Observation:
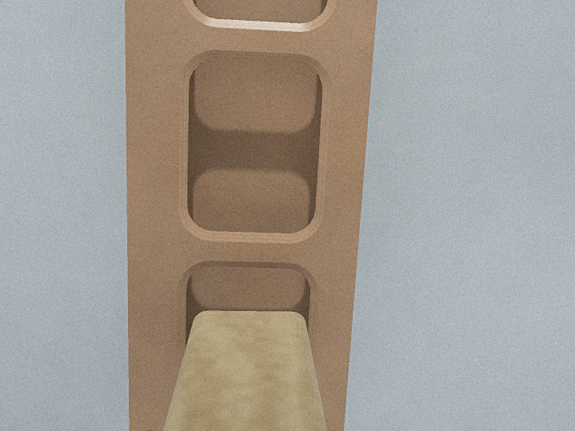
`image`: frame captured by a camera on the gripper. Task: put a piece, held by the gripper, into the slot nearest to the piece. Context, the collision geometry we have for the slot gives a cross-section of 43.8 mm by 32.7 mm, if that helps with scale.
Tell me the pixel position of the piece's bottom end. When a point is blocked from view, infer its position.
(247, 384)
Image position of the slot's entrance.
(246, 346)
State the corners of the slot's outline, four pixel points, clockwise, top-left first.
(185, 267), (312, 270), (303, 419), (183, 418)
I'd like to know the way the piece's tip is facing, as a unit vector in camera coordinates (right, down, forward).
[-0.06, -0.13, 0.99]
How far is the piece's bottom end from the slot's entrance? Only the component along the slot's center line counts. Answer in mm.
15 mm
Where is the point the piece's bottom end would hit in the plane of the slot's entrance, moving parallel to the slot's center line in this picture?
(250, 346)
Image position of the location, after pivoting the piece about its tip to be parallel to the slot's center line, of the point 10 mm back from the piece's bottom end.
(245, 416)
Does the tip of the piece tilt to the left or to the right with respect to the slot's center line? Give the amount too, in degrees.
1° left
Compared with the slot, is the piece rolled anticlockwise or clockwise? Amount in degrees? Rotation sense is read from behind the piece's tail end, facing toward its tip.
0°
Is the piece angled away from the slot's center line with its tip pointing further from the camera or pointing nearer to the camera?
Further
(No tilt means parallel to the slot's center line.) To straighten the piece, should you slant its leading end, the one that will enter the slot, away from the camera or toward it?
toward
